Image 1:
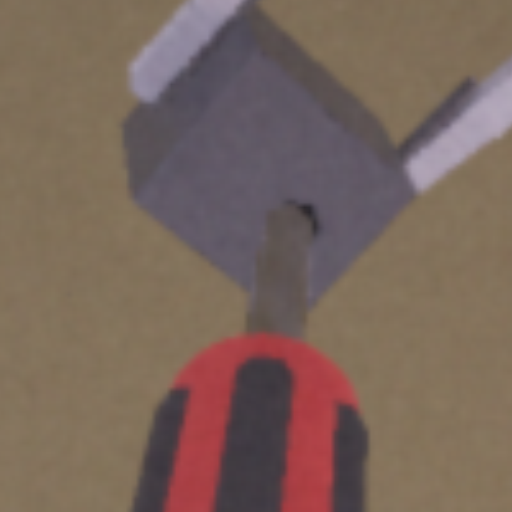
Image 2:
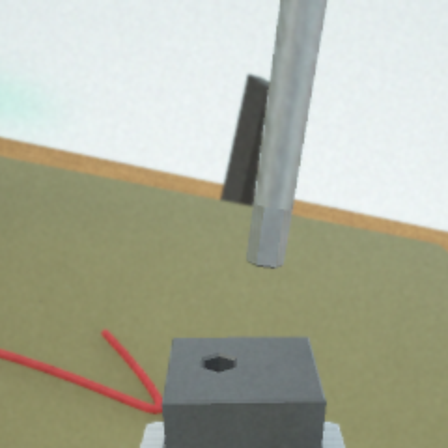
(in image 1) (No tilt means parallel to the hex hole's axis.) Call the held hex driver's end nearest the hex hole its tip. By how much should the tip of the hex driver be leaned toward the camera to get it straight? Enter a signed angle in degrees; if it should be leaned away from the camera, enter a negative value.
3.4°

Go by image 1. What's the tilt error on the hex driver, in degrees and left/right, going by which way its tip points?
9.6° right

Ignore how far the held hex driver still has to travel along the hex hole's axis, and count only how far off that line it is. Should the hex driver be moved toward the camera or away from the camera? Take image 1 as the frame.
away from the camera

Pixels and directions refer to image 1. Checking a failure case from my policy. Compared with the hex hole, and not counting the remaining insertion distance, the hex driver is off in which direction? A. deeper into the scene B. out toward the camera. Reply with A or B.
B

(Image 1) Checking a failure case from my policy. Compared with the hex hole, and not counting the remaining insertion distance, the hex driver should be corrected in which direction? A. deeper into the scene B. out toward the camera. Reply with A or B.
A

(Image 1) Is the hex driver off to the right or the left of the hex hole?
It's off to the left.

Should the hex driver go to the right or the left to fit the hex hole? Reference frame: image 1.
It should go to the right.
